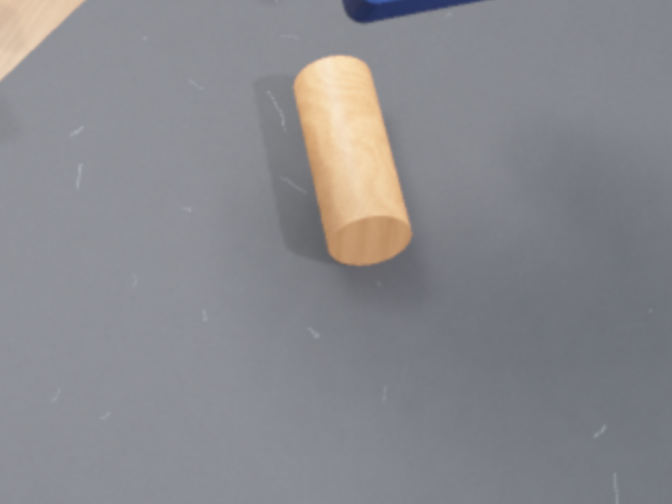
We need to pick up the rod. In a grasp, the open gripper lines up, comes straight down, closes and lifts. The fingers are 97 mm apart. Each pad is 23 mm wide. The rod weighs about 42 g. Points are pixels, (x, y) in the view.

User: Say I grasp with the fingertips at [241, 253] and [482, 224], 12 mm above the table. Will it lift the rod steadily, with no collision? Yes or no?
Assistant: Yes
